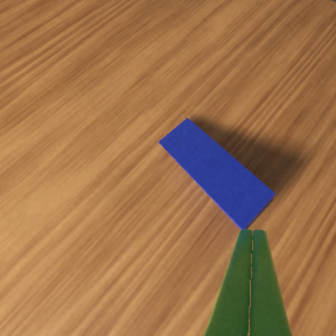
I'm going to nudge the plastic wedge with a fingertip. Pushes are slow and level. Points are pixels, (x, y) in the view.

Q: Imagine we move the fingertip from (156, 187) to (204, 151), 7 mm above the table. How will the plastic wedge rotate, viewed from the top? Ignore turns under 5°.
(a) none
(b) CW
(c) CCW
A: b

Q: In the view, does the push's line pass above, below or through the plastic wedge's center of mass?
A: Above it

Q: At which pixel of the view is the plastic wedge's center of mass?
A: (223, 179)

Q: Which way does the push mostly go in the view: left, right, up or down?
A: right
